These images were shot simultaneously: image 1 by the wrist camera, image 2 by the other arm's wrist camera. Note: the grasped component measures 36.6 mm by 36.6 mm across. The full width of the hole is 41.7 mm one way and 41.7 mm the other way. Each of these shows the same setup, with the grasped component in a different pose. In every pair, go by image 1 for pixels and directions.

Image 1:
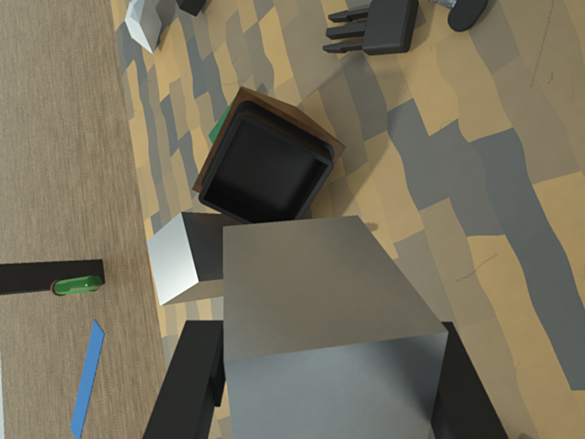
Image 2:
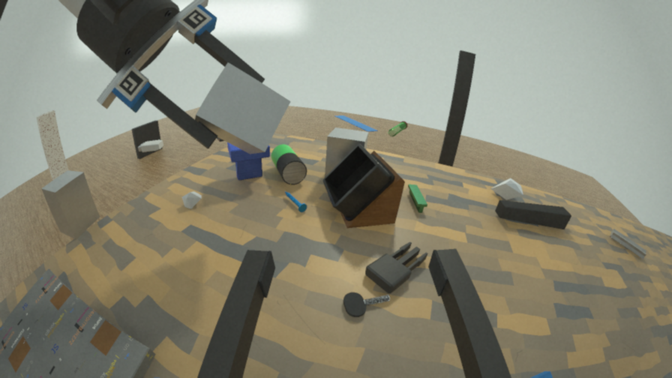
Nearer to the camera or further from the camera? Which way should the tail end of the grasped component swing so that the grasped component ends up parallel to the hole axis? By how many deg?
further, 3°
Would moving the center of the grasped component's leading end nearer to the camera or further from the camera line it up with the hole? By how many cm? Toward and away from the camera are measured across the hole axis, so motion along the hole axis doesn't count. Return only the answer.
nearer, 0.07 cm
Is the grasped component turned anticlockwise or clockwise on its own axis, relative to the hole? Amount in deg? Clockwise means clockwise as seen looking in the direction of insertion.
anticlockwise, 30°
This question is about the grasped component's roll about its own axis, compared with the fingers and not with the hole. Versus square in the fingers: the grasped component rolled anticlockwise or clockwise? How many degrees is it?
0°
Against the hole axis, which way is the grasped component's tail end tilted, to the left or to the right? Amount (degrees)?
right, 9°
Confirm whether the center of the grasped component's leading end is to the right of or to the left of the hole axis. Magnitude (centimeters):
right, 1.30 cm
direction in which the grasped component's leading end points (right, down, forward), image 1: [-0.16, -0.41, 0.90]

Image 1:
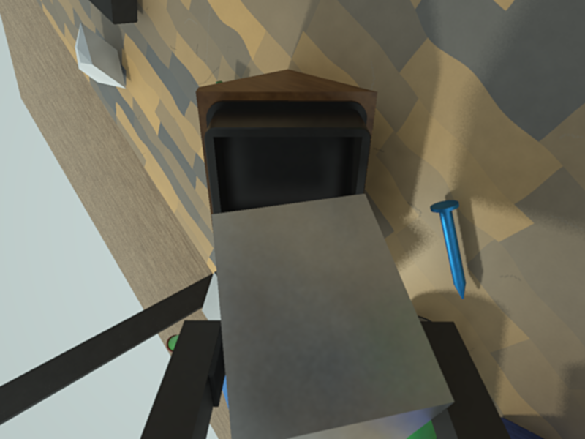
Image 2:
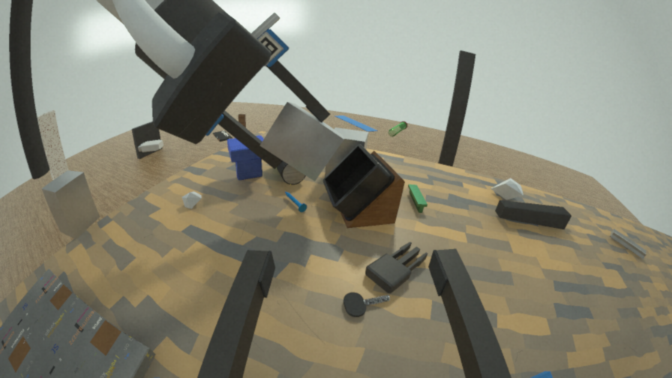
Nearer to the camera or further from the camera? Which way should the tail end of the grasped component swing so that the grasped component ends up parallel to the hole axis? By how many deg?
nearer, 18°
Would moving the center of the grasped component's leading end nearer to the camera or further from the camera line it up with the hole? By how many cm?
nearer, 0.31 cm
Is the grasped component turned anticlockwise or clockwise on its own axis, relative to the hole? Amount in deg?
anticlockwise, 1°
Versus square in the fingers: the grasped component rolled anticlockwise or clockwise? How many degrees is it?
clockwise, 2°
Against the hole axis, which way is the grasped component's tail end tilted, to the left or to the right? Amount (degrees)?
right, 9°
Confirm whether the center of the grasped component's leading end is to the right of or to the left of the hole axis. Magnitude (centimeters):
left, 0.01 cm
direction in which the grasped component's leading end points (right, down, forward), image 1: [-0.19, -0.76, 0.62]

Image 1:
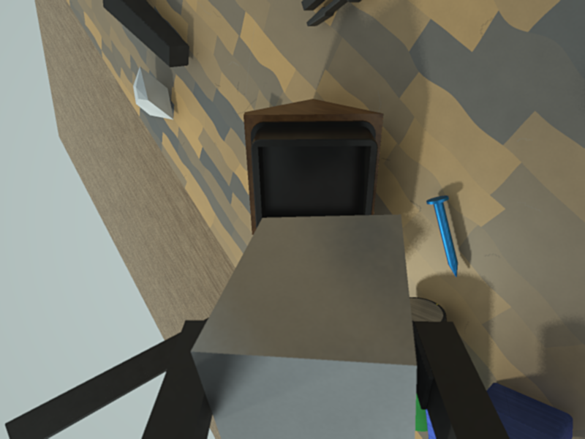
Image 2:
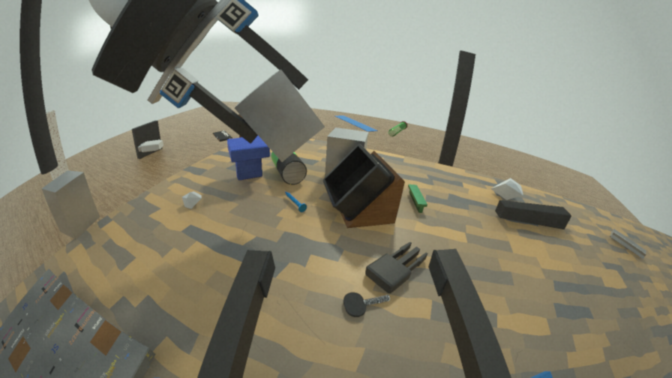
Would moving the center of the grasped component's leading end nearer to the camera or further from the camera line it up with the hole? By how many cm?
nearer, 0.13 cm
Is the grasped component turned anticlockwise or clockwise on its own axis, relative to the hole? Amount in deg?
anticlockwise, 7°
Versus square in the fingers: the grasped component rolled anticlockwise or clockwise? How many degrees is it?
anticlockwise, 7°
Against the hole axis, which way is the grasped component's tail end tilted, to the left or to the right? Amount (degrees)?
left, 10°
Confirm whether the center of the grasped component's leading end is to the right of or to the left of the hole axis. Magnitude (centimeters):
right, 0.45 cm
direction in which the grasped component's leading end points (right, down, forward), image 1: [0.20, -0.48, 0.86]
